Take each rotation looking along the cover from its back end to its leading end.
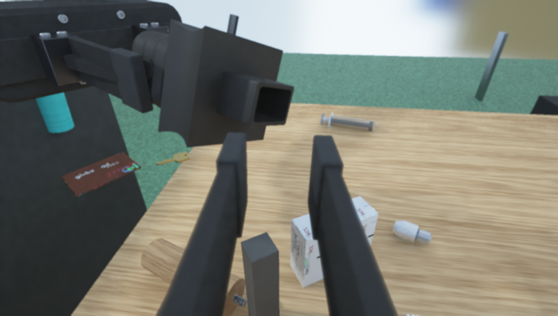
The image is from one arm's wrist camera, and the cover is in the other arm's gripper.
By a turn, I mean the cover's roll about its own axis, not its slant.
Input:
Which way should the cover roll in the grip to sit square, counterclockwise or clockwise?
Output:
Clockwise
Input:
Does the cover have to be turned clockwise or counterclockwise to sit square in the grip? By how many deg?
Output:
Clockwise, 18°
